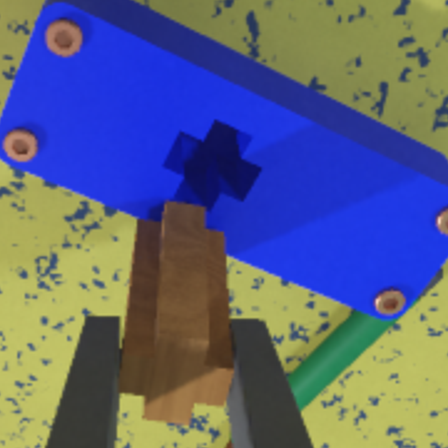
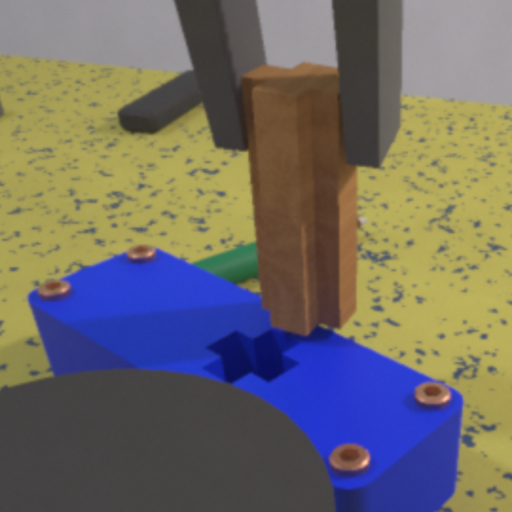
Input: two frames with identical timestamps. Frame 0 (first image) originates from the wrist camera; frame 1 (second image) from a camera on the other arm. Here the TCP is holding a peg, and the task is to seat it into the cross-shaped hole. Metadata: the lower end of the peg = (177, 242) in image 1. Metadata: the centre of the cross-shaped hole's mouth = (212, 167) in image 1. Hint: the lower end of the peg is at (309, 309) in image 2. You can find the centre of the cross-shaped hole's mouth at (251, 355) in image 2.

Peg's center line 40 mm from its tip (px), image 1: (175, 359)
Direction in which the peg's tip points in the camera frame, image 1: [0.02, -0.58, 0.82]
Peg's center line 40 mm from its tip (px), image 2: (301, 114)
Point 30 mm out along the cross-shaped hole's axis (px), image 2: (232, 210)
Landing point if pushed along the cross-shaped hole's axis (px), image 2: (310, 319)
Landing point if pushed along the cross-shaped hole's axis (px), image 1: (177, 236)

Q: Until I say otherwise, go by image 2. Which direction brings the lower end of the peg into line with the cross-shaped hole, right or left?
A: Left

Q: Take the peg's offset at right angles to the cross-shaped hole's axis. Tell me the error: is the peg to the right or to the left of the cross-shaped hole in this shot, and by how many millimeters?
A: To the right, 12.5 millimeters

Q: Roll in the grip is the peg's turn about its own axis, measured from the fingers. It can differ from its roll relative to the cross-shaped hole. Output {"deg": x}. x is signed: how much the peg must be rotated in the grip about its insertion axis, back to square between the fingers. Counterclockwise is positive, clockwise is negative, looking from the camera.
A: {"deg": 7.4}

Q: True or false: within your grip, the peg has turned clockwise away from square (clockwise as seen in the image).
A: True

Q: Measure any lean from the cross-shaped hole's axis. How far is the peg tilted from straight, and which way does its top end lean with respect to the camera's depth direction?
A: 1.5 degrees, top end toward the camera

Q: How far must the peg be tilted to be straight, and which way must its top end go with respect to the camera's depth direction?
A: 1.5 degrees, top end away from the camera

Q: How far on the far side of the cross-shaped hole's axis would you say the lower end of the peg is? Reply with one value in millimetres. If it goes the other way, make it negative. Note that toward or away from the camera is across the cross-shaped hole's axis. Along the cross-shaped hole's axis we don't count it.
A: +11.9

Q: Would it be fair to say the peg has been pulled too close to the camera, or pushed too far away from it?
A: pushed

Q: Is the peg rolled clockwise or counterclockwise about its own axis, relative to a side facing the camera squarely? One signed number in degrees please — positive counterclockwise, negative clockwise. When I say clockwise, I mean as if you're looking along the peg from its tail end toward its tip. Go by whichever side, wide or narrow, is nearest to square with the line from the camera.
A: -28.6

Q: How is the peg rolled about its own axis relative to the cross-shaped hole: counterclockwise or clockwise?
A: Counterclockwise

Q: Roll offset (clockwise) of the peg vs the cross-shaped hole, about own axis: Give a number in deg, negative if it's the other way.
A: -16.5

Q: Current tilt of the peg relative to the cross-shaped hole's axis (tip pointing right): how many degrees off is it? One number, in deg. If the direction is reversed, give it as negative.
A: -1.4

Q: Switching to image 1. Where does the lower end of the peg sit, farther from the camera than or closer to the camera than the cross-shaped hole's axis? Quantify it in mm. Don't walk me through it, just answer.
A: Farther, 15.1 mm
